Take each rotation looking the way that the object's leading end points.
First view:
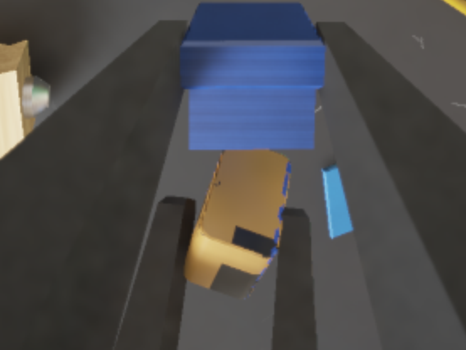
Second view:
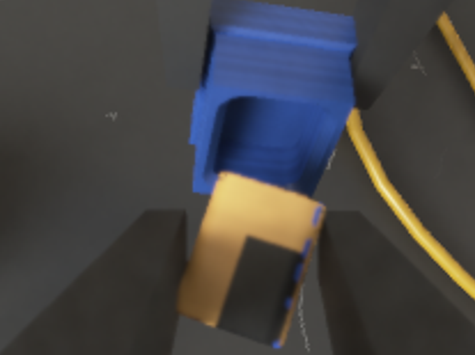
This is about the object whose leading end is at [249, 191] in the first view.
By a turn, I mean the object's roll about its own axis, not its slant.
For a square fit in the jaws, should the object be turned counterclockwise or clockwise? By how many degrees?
4 degrees clockwise
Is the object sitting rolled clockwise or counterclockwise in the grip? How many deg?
4 degrees counterclockwise
